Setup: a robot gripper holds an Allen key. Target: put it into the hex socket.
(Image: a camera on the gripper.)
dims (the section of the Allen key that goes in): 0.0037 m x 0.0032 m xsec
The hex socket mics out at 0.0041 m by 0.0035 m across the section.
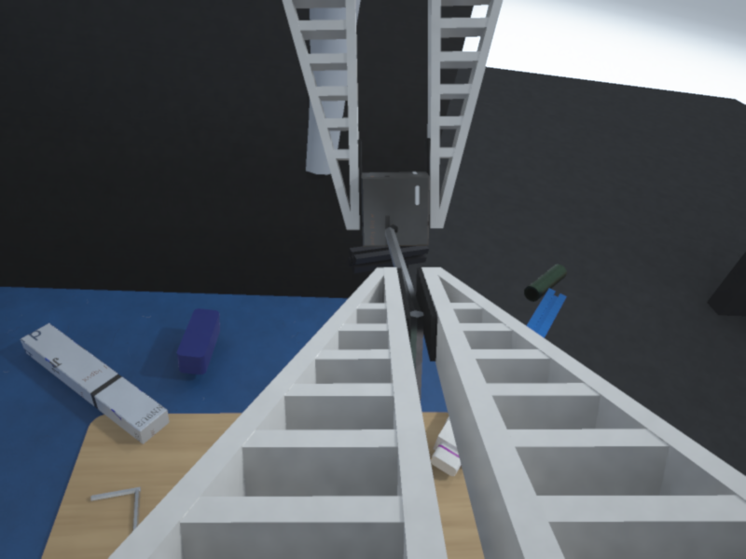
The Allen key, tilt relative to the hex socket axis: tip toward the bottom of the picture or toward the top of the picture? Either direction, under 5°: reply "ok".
ok
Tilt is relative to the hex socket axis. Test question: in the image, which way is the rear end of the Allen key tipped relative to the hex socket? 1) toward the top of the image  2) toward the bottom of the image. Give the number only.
2
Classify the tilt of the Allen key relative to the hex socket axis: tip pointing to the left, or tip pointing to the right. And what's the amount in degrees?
3° left
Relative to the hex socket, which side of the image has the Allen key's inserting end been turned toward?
Left
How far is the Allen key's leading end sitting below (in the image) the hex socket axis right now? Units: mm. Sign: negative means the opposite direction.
0
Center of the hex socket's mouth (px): (393, 229)
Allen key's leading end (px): (389, 231)
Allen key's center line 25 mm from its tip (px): (395, 251)
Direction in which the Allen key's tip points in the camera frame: [-0.05, -0.35, 0.94]
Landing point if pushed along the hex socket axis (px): (389, 229)
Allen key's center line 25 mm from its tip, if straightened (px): (391, 248)
